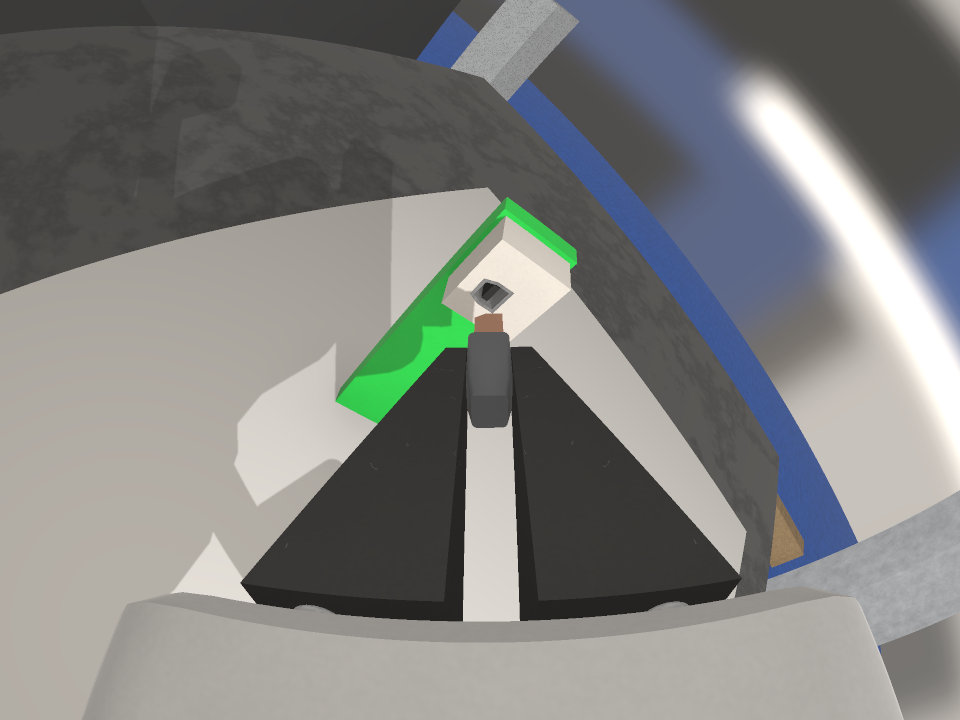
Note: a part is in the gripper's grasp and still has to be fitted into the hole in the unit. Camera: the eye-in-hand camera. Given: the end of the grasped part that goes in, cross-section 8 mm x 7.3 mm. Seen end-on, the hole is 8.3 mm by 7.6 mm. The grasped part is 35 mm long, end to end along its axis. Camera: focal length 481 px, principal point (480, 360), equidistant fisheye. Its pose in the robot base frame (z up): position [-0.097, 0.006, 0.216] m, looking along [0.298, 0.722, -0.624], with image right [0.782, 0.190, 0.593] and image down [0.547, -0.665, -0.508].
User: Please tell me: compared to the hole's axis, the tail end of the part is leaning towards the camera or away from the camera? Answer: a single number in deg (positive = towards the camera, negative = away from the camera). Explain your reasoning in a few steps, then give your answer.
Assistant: If it were straight, the part would be seen about 42° from end-on
It's seen about 31° from end-on
Its tail end leans 42 - 31 = 11° towards the camera, so its tip points away from the camera
Answer: +11
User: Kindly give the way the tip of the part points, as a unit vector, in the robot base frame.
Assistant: [-0.06, 0.97, -0.22]
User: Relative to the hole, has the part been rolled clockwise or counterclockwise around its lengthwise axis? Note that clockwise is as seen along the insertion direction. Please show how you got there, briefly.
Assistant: Across its tip, its midline runs from (475, 326) to (502, 325)
Matched to the hole, that would run from (477, 318) to (499, 333)
So it's rolled about 39° counterclockwise
Answer: Counterclockwise
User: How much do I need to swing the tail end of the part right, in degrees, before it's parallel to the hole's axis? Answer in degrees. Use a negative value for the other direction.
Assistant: -5
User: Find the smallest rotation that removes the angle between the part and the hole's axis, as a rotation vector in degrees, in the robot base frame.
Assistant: [13, 1, 2]
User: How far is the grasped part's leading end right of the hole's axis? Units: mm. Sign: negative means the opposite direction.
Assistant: +0.9
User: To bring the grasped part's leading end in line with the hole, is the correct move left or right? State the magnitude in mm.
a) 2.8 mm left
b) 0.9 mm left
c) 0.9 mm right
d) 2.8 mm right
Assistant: b
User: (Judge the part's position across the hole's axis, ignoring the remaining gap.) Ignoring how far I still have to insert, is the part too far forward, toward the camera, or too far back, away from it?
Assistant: It's too far forward.
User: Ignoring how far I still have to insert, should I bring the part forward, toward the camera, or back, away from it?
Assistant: I should bring it back.
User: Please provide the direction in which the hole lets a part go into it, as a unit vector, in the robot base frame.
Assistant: [-0.09, 1.00, 0.00]
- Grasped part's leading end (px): (488, 326)
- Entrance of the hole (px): (490, 294)
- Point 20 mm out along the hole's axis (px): (482, 341)
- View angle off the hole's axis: 38 degrees
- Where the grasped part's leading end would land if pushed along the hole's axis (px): (493, 292)
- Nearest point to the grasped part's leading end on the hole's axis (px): (484, 328)
